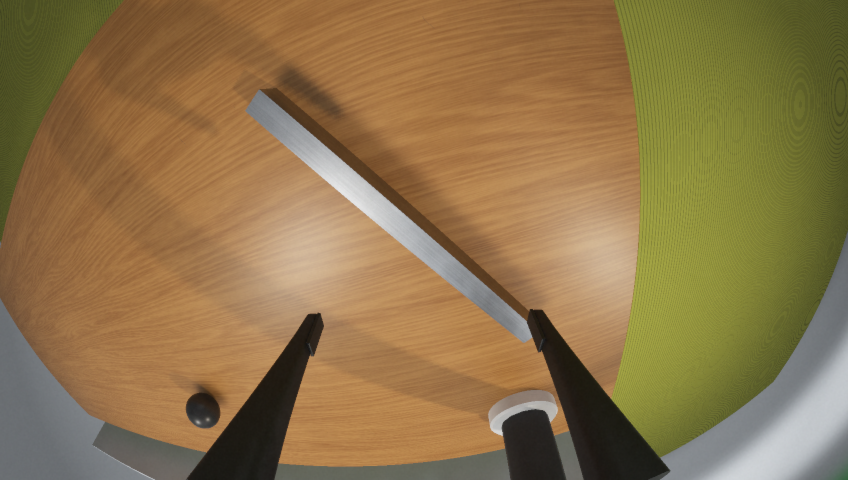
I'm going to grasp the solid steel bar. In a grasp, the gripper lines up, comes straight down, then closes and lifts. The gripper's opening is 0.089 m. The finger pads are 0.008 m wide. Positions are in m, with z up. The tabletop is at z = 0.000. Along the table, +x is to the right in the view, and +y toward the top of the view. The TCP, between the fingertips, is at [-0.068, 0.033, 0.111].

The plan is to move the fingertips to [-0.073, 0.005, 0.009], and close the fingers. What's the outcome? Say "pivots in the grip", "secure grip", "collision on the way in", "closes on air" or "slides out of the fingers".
pivots in the grip

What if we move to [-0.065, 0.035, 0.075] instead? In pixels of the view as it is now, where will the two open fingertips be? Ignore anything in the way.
[343, 269] and [514, 265]

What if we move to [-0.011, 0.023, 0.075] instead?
[447, 289] and [595, 281]

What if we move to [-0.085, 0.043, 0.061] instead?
[313, 244] and [475, 241]

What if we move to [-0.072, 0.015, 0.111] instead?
[322, 346] and [513, 343]

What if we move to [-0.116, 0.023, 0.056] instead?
[275, 267] and [417, 267]

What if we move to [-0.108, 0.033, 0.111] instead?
[244, 313] and [434, 318]

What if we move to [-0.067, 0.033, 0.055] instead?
[348, 254] and [502, 252]

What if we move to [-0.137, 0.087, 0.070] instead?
[212, 180] and [370, 165]
